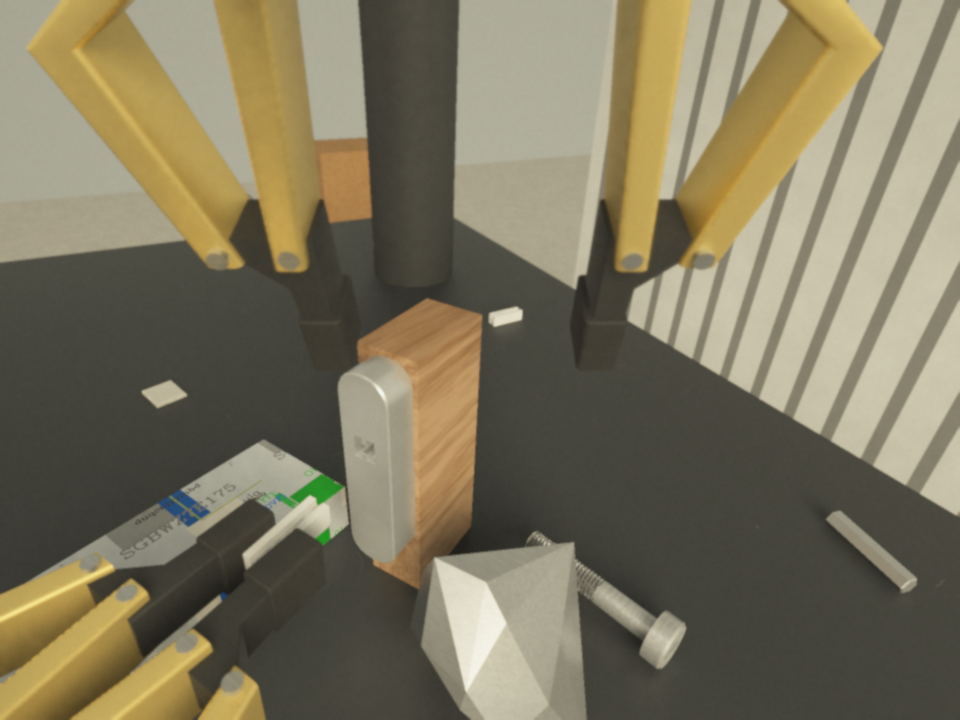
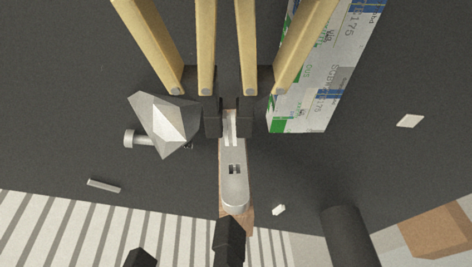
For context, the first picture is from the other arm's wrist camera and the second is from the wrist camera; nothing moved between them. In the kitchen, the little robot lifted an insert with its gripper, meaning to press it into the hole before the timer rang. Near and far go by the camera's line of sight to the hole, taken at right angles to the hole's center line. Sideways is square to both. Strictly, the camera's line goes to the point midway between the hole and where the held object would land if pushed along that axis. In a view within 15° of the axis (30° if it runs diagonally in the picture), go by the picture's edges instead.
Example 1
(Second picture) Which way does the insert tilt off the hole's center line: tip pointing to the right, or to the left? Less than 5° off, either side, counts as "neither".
neither
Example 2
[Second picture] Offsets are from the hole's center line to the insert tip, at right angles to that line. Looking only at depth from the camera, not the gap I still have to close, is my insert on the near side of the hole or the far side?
It's on the far side.
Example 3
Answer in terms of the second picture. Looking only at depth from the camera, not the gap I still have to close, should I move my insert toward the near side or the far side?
Toward the near side.
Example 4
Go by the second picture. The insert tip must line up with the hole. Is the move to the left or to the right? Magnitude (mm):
1.4 mm right
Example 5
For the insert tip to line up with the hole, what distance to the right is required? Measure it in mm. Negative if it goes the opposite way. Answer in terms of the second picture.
1.4
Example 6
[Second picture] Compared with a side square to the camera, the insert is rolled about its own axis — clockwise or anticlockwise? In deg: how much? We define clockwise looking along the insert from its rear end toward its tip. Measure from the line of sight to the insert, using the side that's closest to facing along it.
4° clockwise
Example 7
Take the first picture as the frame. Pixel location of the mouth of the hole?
(364, 449)
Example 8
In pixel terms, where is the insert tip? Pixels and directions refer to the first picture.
(320, 509)
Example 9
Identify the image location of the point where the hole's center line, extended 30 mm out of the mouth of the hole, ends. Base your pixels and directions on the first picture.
(297, 505)
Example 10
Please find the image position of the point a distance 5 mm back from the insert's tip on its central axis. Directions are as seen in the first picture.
(308, 520)
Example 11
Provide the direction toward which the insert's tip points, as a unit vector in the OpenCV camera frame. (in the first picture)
[0.49, -0.44, 0.75]
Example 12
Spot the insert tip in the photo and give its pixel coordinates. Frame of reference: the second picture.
(231, 141)
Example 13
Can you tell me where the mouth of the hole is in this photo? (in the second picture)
(234, 168)
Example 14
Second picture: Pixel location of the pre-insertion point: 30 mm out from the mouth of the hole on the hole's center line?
(233, 142)
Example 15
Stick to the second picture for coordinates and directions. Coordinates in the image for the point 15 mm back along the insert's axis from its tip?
(229, 126)
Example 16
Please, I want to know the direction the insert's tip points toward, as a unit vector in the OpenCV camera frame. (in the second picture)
[0.04, 0.67, 0.74]
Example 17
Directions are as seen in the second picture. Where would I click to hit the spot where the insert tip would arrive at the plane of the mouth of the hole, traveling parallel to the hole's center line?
(232, 160)
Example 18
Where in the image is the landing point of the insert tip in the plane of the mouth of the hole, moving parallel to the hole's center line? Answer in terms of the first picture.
(368, 467)
